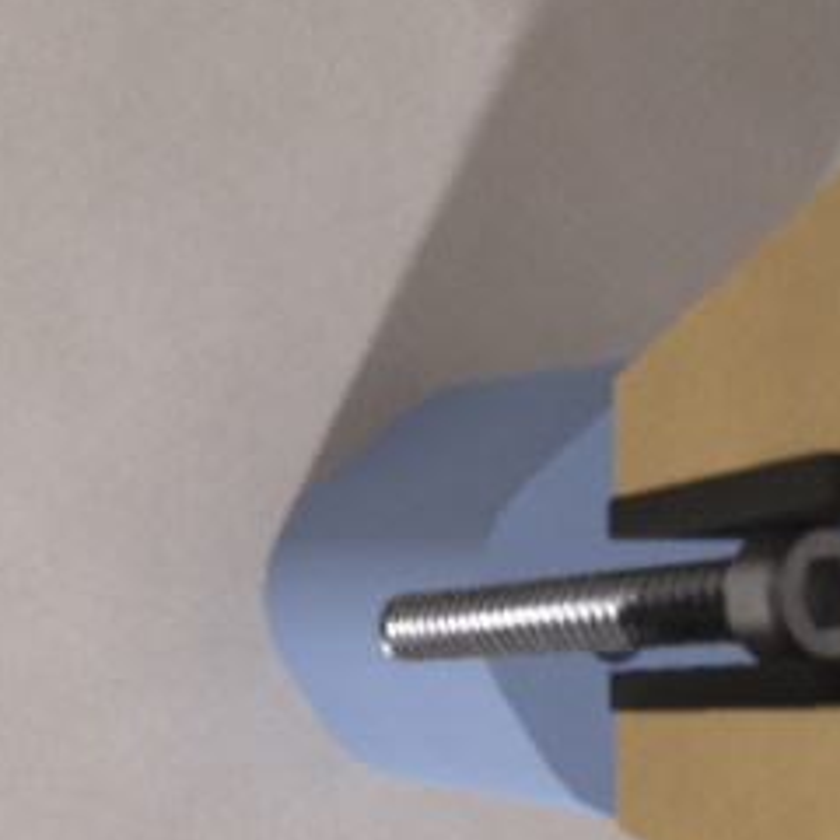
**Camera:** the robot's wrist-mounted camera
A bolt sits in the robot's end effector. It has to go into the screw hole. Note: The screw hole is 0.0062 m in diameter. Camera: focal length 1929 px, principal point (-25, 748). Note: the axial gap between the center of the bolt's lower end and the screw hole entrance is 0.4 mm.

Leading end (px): (403, 627)
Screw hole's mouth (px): (617, 622)
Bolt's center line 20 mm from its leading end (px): (600, 611)
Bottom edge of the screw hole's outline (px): (614, 664)
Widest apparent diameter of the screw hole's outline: 83 px
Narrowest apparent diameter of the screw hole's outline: 67 px
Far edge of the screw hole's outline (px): (651, 624)
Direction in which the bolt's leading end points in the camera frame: [-0.40, -0.01, 0.92]
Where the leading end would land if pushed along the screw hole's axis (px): (400, 627)
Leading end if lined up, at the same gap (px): (620, 623)
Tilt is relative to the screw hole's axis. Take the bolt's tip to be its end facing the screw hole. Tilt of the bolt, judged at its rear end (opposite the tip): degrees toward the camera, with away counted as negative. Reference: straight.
-3°
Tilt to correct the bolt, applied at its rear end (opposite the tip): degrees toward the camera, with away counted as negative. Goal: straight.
3°
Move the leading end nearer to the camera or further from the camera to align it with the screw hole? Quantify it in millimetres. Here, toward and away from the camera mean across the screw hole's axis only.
Further, 18.8 mm
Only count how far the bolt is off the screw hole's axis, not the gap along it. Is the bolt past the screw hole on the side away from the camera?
No
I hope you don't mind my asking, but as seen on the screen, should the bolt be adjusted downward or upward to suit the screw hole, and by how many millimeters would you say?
Upward, 1.1 mm
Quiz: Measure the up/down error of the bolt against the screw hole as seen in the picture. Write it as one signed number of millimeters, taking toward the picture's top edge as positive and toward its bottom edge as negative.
-1.1 mm
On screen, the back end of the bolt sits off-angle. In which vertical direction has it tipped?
Up
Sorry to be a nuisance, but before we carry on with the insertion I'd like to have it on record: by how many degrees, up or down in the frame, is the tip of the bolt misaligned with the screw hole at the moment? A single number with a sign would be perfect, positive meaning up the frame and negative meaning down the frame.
-5°
